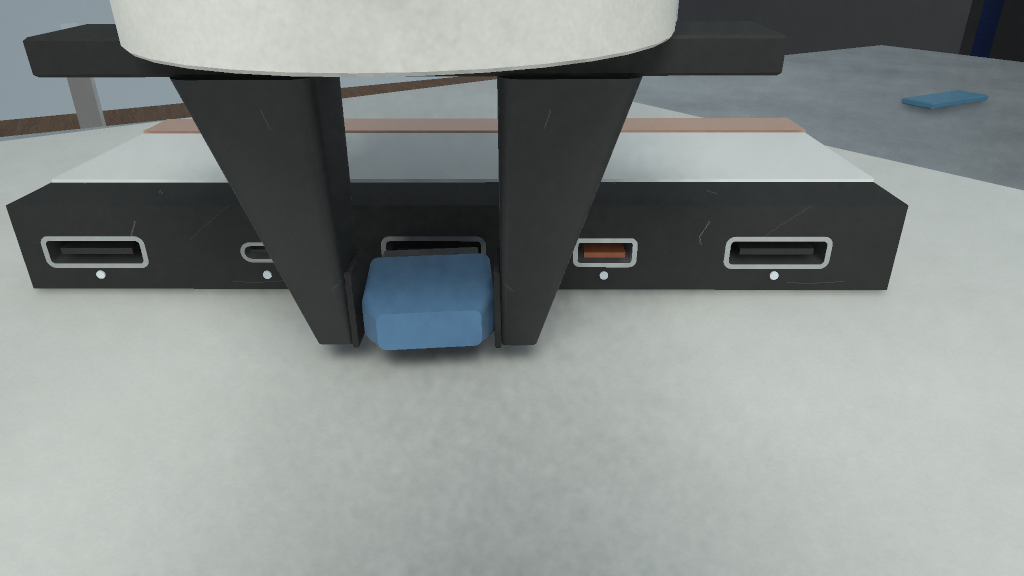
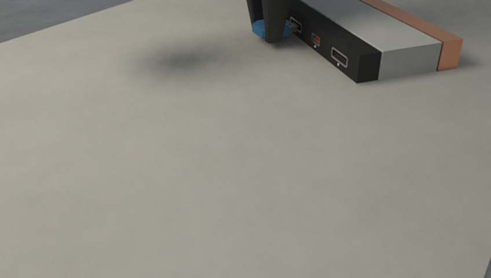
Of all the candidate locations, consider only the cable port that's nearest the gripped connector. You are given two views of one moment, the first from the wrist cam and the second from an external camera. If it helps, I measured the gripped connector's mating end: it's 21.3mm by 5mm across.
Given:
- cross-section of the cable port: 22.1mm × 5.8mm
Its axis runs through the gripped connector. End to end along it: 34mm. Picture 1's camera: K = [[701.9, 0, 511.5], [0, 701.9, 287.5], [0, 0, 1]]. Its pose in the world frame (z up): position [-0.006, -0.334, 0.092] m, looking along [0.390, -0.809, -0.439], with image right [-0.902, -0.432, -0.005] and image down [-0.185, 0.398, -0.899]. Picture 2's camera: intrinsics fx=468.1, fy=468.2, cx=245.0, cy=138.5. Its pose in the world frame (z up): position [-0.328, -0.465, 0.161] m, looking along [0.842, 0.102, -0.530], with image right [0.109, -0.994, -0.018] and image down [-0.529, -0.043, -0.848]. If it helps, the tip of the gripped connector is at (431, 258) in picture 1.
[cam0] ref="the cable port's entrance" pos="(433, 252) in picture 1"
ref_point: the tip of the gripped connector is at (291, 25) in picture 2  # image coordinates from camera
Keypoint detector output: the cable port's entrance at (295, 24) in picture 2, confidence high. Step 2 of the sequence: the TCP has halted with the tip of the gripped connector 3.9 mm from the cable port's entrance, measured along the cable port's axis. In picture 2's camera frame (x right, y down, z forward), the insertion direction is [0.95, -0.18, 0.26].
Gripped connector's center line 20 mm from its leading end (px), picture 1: (430, 297)
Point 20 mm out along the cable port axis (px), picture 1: (422, 290)
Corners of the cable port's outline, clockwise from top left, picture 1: (385, 241), (480, 241), (481, 264), (387, 263)
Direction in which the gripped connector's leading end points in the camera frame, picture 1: [-0.09, -0.43, 0.90]
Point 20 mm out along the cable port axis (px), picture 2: (274, 27)
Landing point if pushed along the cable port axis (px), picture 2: (295, 24)
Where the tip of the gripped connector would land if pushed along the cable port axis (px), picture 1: (433, 251)
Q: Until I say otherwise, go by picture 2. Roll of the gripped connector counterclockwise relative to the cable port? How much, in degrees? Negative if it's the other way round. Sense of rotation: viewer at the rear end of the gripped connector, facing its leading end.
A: 0
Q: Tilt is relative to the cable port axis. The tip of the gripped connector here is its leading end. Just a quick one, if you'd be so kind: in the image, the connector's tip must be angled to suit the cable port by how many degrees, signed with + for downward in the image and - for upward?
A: +2°
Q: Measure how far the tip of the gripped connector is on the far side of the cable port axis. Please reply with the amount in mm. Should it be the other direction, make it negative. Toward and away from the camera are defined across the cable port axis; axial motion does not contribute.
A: 0
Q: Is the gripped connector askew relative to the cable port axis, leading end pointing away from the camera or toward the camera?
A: Away
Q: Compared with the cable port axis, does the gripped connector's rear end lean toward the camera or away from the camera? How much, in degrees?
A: Toward, 6 deg
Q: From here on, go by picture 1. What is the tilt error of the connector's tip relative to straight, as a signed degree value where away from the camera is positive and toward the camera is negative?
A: +2°
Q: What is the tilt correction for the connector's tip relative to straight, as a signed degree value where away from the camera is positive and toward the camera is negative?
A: -2°
